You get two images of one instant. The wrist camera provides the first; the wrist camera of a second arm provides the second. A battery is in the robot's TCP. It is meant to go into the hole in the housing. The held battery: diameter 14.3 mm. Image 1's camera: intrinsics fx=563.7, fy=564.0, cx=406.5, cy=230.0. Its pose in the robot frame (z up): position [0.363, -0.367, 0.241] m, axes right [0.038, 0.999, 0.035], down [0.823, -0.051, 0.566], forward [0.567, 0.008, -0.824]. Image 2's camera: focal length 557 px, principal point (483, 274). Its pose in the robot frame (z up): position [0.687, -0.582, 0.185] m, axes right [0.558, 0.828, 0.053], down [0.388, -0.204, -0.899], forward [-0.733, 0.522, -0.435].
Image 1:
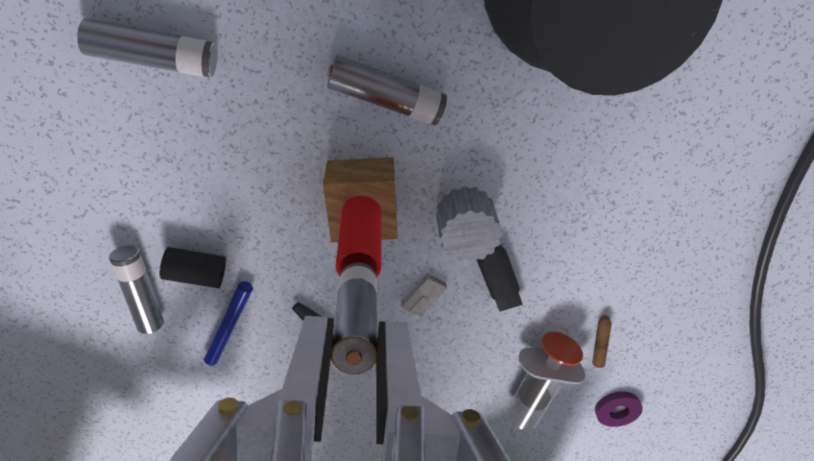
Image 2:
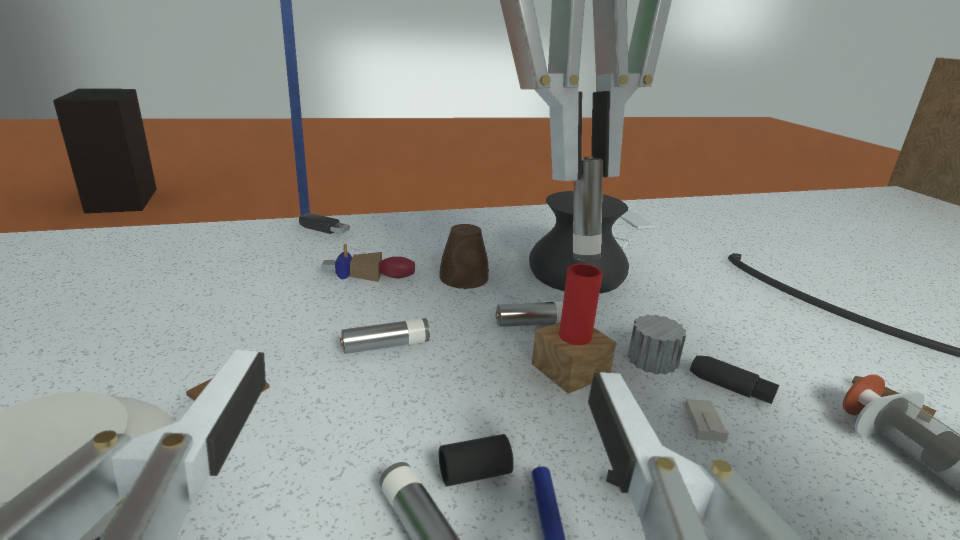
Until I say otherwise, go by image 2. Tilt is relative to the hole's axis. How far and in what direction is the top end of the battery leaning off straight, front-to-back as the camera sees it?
9° away from the camera

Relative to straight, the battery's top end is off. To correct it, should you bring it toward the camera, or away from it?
toward

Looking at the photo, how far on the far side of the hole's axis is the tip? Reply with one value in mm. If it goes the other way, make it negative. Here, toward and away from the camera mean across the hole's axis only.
0.3

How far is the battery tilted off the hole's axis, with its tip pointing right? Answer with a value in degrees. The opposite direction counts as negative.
7

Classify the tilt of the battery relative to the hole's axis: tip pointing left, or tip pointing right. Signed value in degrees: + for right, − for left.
7

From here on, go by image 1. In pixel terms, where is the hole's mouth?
(358, 267)

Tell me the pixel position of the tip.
(358, 278)

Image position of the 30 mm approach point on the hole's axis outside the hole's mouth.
(355, 319)

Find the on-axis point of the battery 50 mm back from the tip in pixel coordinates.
(354, 356)

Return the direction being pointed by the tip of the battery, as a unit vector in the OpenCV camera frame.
[-0.05, -0.39, 0.92]

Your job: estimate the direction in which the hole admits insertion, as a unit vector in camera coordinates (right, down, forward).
[-0.04, -0.57, 0.82]

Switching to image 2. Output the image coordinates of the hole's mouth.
(584, 270)

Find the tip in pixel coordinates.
(586, 257)

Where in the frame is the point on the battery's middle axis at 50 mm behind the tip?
(588, 159)

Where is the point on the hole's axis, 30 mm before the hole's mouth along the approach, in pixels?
(592, 216)

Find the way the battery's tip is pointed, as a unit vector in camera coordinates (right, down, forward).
[0.03, 0.96, 0.27]

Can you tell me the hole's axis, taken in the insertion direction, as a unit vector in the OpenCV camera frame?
[-0.05, 0.90, 0.44]

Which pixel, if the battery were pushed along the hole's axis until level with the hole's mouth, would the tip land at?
(584, 270)

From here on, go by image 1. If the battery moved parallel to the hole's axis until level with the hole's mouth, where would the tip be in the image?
(358, 267)
